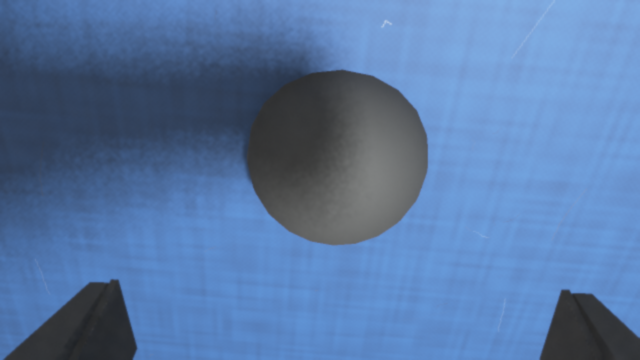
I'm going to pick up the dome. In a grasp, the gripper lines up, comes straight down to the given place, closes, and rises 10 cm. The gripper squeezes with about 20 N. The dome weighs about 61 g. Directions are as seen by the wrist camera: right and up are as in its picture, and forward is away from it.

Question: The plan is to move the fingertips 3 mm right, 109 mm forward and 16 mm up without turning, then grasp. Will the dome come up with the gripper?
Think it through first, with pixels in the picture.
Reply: Open fingertips: (242, 196) and (428, 199)
Their height above the table: 30 mm
Way in: clear.
The fingers overlap it by 6 mm from their tips.
They meet a corner or a slope.
That's too steep for friction to hold.
Answer: No.

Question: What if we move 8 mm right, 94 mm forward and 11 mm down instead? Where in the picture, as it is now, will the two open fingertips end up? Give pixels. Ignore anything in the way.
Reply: (253, 278) and (453, 283)

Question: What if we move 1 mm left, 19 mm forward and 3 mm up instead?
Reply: (156, 275) and (499, 283)

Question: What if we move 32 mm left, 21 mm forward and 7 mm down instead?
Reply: (7, 322) and (341, 331)
